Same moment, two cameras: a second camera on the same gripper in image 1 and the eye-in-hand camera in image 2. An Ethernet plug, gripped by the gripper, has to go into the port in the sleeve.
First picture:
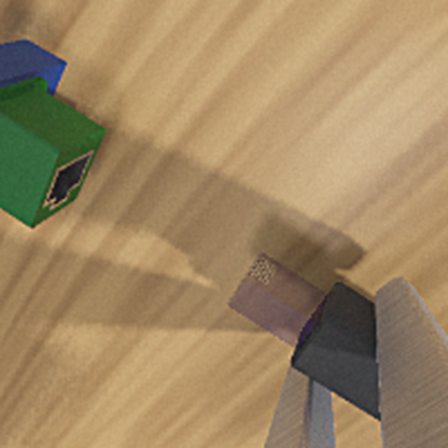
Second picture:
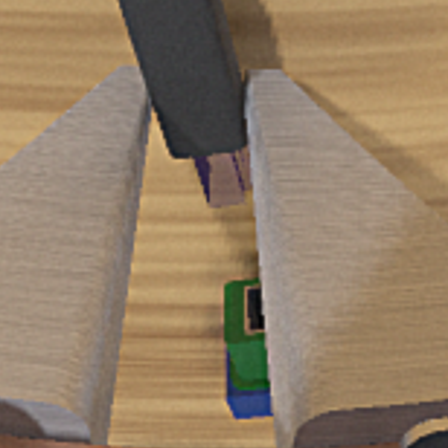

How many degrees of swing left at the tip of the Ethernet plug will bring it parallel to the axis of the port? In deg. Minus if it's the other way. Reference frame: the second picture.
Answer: 0
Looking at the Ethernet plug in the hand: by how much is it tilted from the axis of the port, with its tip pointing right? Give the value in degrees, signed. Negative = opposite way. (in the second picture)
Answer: 0
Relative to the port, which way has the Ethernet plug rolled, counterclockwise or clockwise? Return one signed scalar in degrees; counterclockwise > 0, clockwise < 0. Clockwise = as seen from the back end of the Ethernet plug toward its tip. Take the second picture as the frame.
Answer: 0
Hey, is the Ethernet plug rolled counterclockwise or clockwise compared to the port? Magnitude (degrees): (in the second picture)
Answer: 0 degrees
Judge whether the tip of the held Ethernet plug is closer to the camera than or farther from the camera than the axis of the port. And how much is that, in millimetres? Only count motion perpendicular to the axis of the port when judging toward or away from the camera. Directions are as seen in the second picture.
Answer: Farther, 3.2 mm
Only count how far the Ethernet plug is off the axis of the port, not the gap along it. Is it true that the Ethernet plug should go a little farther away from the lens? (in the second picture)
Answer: No
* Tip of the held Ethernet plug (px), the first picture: (244, 277)
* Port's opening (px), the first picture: (69, 177)
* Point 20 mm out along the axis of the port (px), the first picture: (159, 234)
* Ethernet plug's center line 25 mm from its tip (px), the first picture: (359, 350)
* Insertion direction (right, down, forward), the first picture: [-0.84, -0.53, -0.14]
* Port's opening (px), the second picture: (264, 307)
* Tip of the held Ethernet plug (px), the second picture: (227, 185)
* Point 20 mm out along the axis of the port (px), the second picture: (245, 252)
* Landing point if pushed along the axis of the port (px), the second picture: (263, 295)
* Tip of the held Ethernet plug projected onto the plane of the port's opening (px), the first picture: (78, 171)
